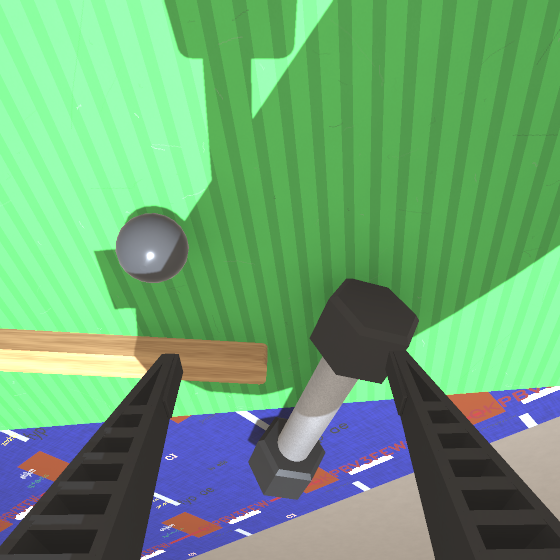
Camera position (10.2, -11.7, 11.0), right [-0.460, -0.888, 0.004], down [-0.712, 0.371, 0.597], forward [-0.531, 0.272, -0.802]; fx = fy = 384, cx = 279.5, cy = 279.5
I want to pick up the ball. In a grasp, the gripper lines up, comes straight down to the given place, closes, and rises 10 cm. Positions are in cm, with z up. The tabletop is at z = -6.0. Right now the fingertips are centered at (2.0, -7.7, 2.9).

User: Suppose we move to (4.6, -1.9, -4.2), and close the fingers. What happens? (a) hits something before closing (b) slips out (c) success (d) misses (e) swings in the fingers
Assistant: c

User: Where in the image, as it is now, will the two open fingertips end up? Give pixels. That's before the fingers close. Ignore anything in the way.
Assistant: (77, 249) and (215, 246)

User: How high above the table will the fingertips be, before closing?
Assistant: 1.8 cm

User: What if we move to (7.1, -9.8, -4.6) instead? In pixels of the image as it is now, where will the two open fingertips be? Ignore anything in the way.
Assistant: (187, 112) and (355, 109)

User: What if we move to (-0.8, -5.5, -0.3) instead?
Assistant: (194, 358) and (341, 356)
